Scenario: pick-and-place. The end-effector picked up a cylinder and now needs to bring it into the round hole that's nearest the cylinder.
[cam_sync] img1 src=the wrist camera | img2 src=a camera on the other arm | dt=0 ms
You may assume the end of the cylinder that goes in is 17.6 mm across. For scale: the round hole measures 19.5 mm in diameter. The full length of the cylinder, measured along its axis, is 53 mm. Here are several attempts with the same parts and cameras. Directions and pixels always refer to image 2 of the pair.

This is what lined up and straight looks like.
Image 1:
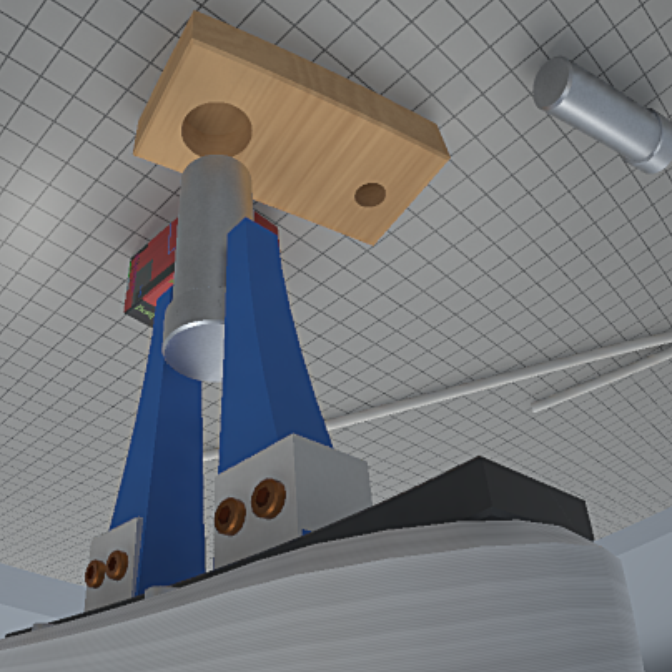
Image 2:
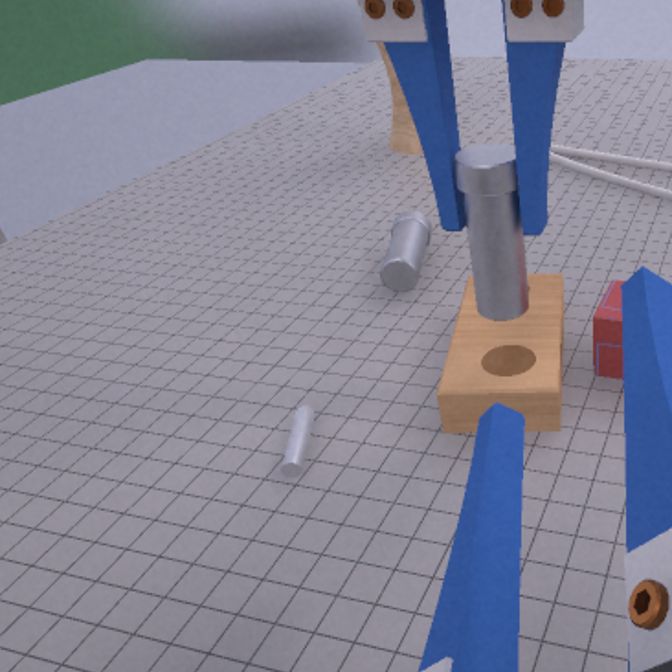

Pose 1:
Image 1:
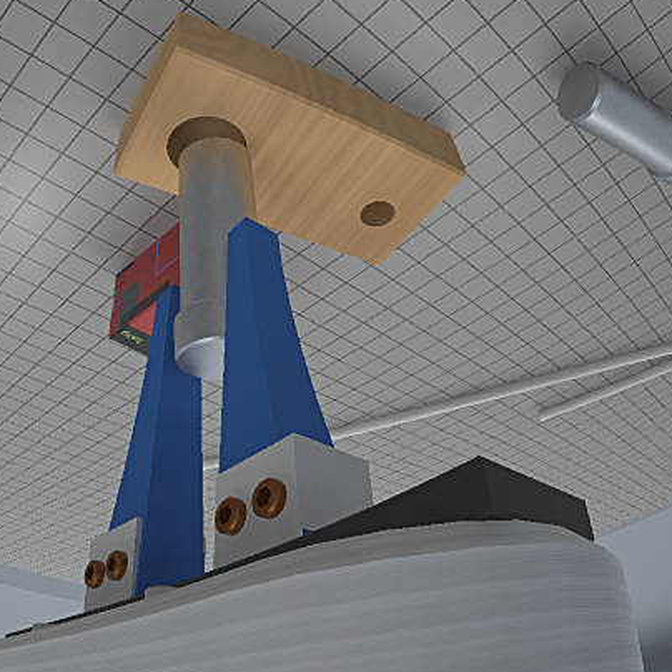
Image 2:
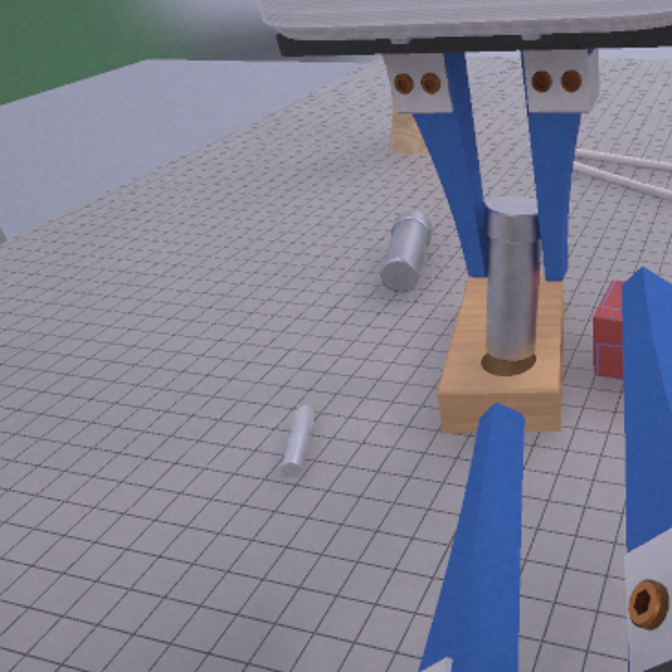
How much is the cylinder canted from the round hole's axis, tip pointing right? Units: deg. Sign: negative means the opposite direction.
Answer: -7
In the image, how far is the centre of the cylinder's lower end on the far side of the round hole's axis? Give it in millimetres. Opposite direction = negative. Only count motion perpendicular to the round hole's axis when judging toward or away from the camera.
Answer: 2
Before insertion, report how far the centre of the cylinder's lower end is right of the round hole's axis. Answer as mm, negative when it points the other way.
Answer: 1
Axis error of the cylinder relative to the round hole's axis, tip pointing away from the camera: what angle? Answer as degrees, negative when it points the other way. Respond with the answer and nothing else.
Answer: -5
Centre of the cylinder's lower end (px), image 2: [510, 350]
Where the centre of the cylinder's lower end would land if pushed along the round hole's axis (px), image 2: [510, 356]
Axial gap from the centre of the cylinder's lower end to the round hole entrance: 2 mm

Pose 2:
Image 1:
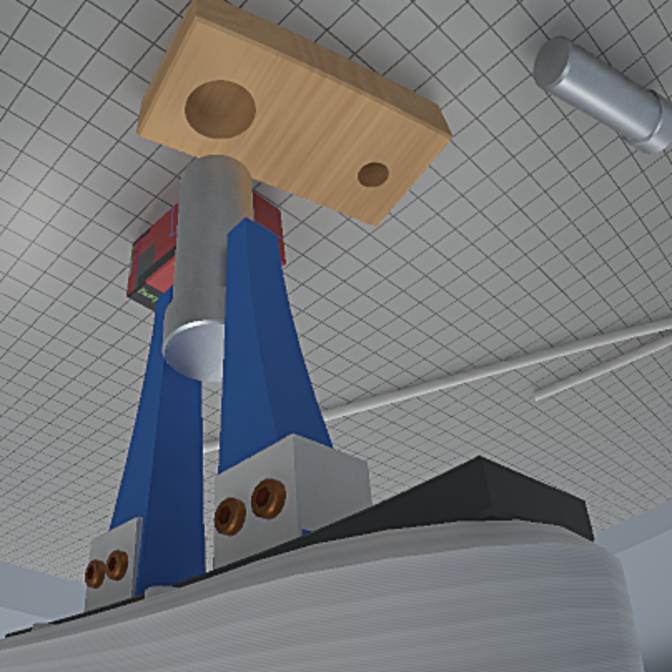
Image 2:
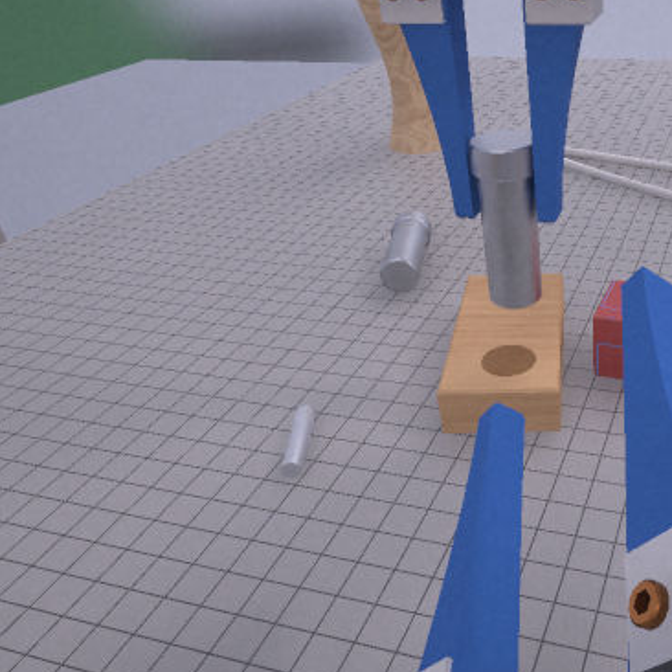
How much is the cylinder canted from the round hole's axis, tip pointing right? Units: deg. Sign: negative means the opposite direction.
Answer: 0
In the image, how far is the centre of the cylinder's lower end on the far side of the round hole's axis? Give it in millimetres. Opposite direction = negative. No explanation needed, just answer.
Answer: 0
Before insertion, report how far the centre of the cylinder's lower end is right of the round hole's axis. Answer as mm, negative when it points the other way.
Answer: 5
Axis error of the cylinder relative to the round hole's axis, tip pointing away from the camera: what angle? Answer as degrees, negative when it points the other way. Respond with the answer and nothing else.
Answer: 0
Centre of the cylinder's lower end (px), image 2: [516, 297]
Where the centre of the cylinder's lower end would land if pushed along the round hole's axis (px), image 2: [521, 358]
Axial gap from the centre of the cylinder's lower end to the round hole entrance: 25 mm

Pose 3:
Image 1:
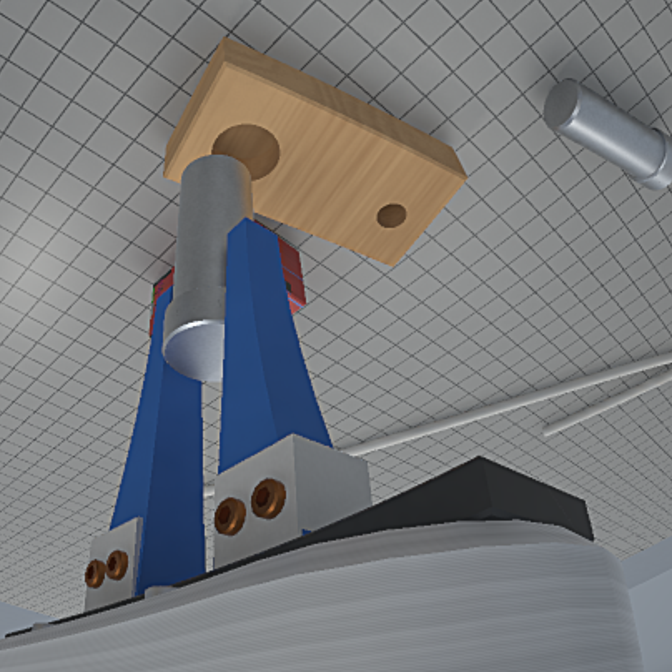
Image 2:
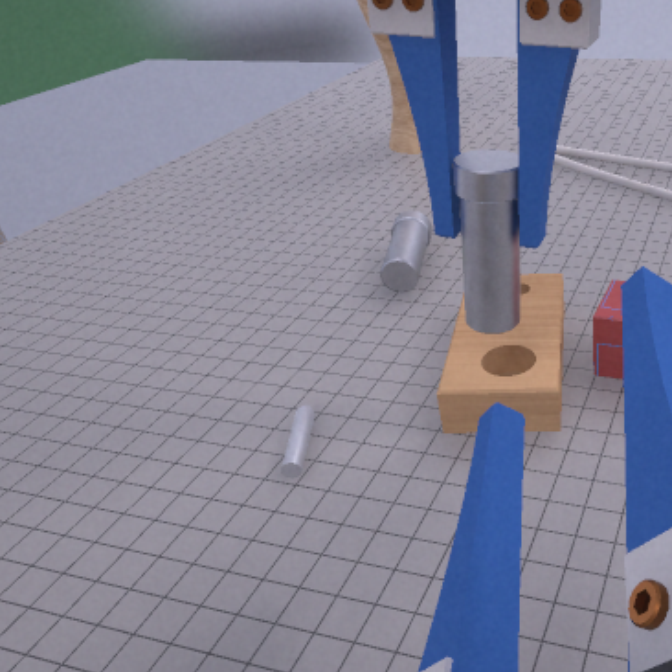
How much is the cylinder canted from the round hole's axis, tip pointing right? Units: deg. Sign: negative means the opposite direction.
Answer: -4
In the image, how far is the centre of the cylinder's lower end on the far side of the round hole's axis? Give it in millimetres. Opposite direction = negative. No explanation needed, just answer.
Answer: -10
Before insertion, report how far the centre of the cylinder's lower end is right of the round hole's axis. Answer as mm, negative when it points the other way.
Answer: -4
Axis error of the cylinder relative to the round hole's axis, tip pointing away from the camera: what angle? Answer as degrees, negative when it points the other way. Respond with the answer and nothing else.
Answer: -1
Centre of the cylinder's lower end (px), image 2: [493, 321]
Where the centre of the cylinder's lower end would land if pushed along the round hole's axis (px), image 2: [499, 377]
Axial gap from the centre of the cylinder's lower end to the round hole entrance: 23 mm

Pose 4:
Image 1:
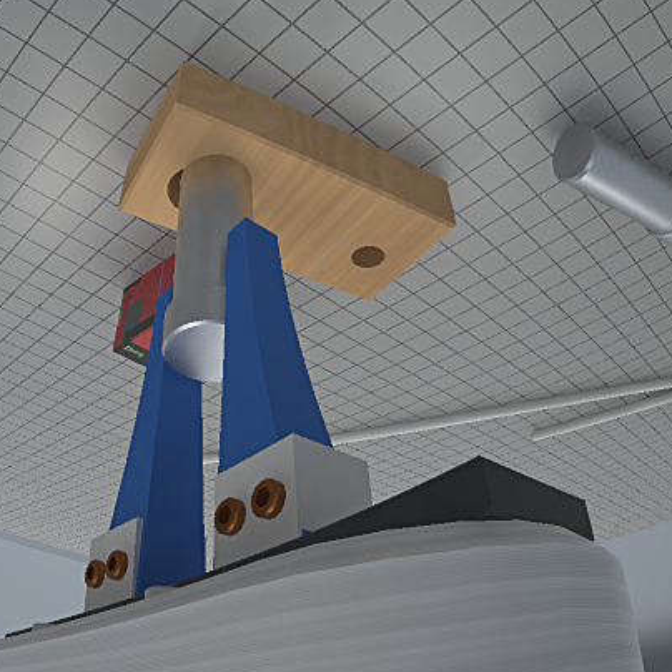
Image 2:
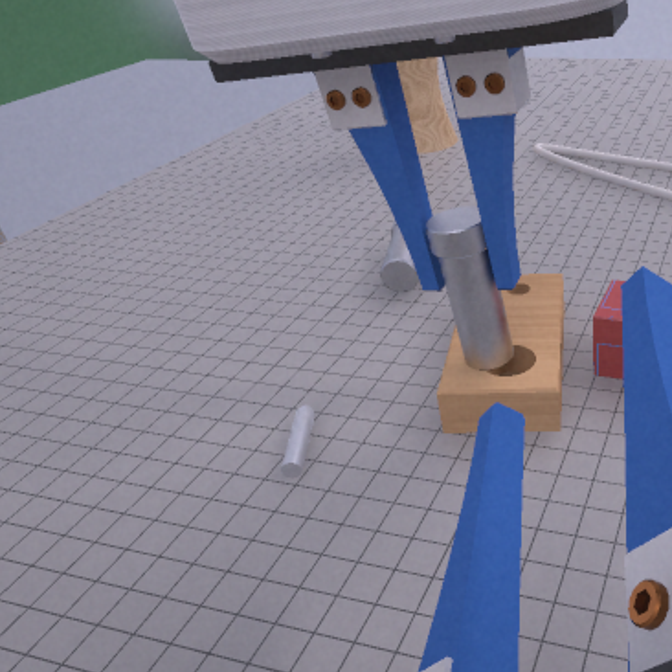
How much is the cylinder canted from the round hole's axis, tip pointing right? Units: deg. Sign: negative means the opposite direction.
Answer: 6
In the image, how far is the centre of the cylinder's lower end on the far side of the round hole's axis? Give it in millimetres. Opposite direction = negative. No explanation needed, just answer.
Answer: 1
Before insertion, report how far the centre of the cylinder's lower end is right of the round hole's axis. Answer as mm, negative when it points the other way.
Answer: -6
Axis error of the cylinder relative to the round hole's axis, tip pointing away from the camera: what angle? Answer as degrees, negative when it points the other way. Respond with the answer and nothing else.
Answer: -2
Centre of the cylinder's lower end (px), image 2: [490, 357]
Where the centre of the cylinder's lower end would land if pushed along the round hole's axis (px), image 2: [490, 360]
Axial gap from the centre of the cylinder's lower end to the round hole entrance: 1 mm
